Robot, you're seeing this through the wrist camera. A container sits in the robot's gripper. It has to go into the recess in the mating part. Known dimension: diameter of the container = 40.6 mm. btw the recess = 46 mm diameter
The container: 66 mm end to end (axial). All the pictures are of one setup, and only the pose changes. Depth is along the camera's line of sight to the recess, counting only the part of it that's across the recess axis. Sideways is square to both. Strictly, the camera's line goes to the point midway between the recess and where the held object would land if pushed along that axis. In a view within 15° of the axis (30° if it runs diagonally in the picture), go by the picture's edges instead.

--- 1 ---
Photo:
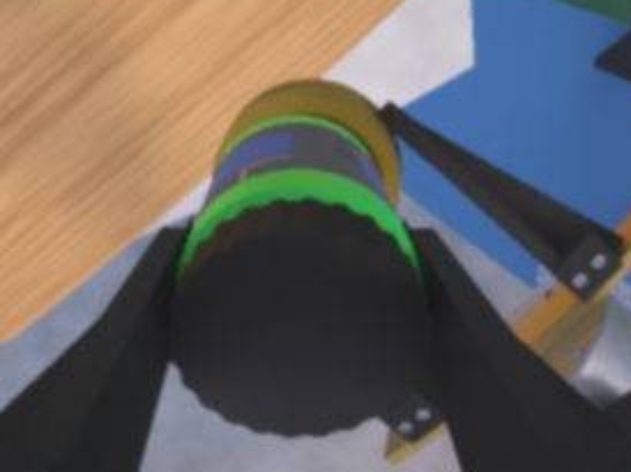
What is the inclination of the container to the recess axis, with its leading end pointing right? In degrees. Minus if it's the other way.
-7
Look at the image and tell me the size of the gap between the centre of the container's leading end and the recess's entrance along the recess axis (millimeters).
26 mm

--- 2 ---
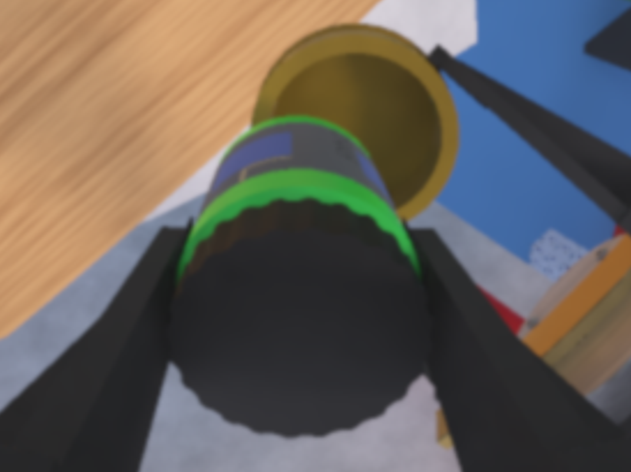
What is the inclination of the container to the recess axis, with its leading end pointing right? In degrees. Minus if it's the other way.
-5
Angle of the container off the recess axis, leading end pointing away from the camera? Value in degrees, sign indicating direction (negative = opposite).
1
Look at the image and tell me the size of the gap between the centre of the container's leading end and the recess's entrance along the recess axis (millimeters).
12 mm

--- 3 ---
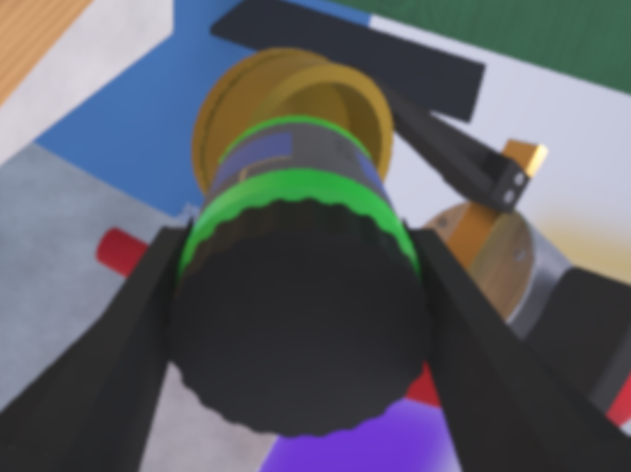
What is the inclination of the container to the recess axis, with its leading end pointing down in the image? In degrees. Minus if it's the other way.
-15
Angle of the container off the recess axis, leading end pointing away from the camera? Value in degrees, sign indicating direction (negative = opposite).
30
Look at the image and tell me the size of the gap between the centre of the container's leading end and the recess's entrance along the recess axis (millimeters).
15 mm
